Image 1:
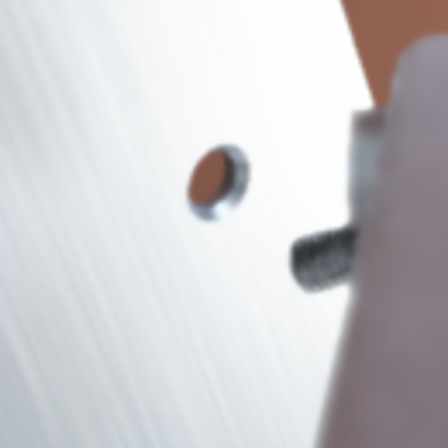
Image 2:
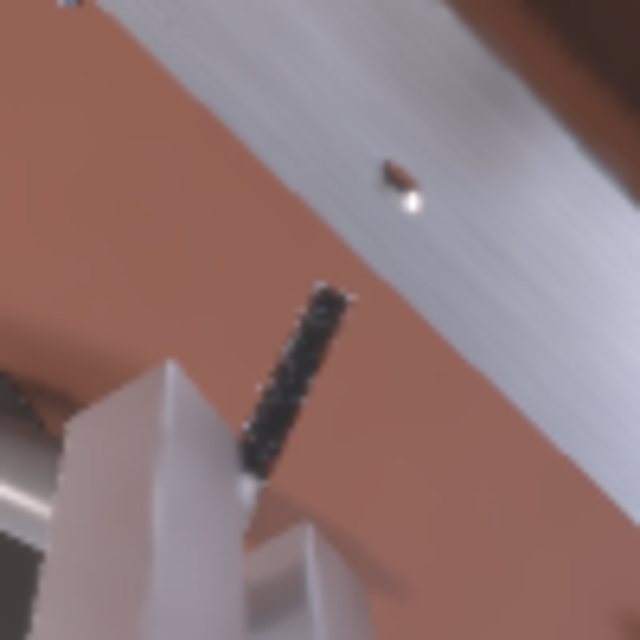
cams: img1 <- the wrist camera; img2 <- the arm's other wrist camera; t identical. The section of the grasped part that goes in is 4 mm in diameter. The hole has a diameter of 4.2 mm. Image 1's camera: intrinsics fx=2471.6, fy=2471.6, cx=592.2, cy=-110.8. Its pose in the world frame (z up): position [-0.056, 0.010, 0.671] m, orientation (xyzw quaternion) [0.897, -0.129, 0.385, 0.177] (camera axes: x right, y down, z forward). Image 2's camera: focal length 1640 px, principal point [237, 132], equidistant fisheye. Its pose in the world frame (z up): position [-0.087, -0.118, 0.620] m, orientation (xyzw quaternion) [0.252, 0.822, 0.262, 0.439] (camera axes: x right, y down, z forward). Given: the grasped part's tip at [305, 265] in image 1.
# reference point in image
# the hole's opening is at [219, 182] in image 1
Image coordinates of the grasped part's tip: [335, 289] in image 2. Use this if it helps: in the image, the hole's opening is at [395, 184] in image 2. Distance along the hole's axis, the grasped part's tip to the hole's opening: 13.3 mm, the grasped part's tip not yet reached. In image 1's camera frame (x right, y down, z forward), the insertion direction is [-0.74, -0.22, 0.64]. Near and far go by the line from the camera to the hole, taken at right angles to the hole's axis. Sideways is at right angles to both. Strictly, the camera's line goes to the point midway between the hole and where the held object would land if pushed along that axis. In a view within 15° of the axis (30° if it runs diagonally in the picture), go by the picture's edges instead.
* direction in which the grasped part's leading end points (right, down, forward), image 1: [-0.83, 0.29, 0.48]
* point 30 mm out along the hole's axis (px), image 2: [187, 438]
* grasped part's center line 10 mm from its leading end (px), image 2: [282, 400]
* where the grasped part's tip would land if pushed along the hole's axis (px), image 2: [423, 180]
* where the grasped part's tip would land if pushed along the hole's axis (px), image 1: [175, 203]
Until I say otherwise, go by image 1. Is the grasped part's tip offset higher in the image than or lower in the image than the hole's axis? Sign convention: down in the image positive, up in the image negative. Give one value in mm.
2.5
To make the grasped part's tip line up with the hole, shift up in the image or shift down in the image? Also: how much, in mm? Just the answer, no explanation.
2.5 mm up
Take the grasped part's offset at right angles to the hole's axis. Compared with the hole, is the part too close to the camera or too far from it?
Too close
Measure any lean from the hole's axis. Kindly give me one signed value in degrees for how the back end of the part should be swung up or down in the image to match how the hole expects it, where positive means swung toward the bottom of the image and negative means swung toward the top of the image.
+31°
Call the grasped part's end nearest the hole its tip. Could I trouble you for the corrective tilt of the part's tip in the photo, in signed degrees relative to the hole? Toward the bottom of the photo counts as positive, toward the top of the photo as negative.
-31°
